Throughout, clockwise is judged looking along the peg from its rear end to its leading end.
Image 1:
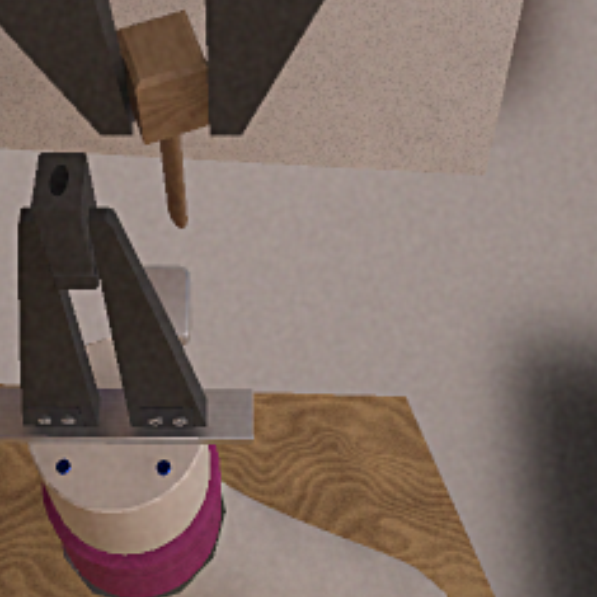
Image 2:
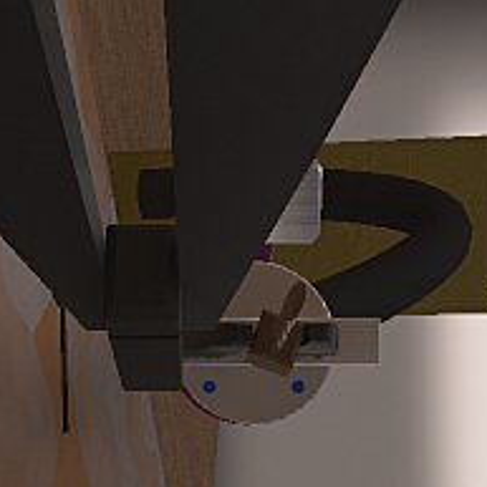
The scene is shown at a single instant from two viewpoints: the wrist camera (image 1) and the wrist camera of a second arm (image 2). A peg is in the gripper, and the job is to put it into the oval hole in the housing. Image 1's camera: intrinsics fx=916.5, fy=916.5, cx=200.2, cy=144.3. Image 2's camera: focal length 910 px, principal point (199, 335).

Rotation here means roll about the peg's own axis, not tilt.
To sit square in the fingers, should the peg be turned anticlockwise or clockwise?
clockwise

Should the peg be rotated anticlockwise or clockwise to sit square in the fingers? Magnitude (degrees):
clockwise, 20°
